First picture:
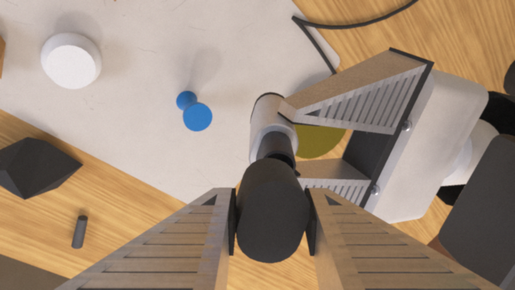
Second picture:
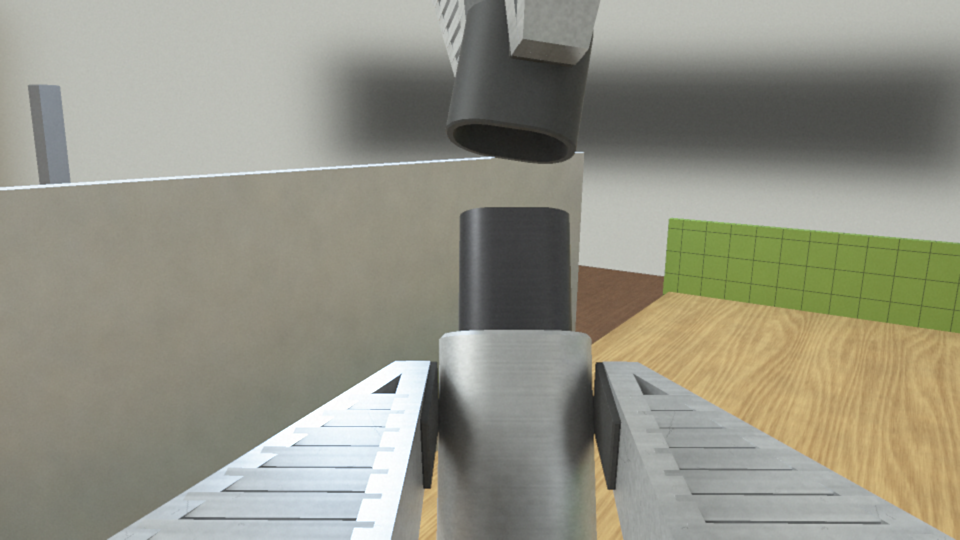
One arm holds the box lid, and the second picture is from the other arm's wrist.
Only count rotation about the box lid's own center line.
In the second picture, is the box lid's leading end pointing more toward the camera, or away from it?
Toward

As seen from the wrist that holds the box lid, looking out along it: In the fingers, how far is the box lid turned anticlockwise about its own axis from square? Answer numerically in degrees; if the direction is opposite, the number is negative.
-17

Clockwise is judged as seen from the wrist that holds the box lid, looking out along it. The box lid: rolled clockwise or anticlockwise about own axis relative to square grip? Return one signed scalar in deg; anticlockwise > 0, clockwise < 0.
-17

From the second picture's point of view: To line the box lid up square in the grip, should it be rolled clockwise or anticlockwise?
Clockwise

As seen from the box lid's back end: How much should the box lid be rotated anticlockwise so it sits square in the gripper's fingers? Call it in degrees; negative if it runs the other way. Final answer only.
17
